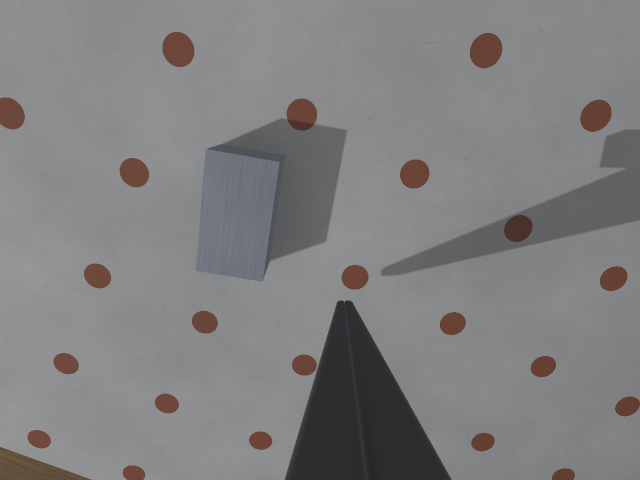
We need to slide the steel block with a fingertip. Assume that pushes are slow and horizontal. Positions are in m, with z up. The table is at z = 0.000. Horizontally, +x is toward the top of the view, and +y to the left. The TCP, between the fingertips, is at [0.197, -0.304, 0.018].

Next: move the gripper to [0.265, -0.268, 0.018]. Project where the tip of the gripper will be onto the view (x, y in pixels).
[248, 135]

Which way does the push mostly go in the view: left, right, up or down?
up

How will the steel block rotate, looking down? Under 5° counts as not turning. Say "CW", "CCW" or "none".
CCW
